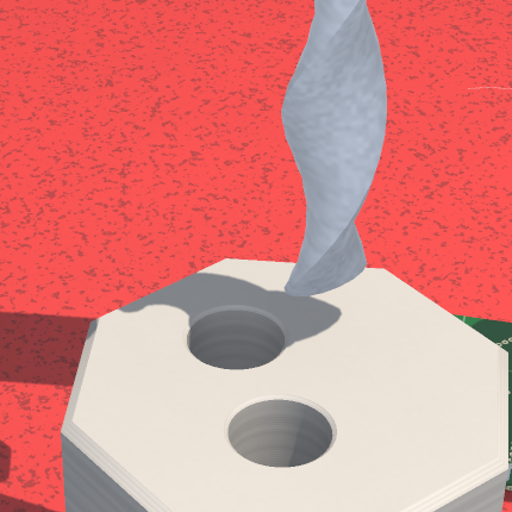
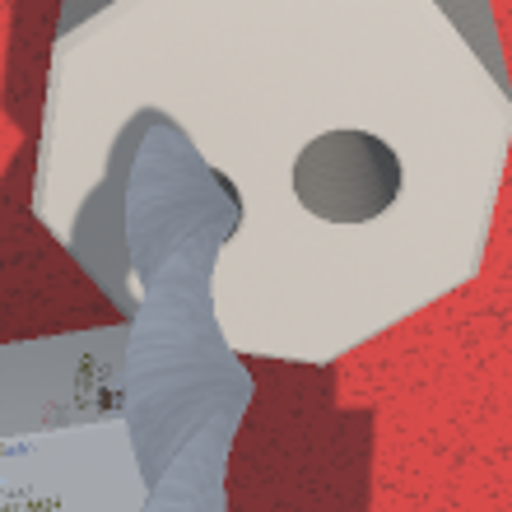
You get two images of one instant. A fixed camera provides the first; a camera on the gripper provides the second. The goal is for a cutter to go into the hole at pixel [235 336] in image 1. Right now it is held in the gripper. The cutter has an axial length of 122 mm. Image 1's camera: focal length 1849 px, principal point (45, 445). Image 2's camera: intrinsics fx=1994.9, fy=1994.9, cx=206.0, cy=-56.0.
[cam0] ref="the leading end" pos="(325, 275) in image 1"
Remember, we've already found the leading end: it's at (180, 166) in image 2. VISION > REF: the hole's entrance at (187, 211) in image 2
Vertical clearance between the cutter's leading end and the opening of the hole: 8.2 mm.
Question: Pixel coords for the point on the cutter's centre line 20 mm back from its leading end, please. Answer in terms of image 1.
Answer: (333, 130)
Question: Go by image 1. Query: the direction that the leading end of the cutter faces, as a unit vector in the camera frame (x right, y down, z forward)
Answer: [0.07, 0.71, 0.70]
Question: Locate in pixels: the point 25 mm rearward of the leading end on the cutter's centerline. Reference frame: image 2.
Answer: (185, 306)
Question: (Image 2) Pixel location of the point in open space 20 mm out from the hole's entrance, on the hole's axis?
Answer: (180, 316)
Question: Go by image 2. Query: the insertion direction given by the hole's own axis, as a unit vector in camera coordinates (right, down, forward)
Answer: [0.03, -0.39, 0.92]
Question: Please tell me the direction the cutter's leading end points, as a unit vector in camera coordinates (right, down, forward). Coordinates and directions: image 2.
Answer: [-0.03, -0.40, 0.91]
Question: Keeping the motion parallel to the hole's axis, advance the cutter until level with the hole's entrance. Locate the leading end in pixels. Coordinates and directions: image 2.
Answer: (183, 127)
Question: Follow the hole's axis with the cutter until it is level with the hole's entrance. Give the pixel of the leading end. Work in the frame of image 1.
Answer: (322, 332)
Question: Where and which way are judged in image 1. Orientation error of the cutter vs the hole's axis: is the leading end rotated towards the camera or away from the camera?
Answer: Away
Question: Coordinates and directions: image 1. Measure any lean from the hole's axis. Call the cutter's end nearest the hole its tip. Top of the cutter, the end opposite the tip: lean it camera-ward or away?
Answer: Away
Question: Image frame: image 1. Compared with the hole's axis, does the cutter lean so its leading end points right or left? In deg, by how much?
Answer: 1° right
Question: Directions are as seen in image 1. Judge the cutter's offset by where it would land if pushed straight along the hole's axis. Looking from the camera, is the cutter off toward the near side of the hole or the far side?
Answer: Far side
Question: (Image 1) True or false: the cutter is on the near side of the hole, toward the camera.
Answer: False
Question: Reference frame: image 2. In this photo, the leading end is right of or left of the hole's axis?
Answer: Left
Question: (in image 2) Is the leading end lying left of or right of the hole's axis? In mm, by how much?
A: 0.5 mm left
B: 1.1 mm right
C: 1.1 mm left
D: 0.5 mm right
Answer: C
